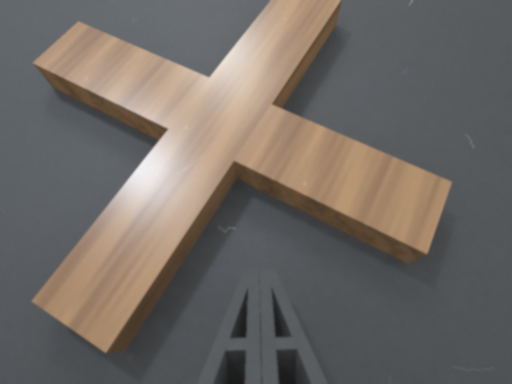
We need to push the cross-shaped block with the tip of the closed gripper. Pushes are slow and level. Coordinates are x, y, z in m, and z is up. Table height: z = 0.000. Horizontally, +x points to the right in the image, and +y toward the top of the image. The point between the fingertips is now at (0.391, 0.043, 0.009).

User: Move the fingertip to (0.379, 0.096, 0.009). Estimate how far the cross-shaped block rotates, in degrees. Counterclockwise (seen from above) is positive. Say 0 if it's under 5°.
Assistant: 0
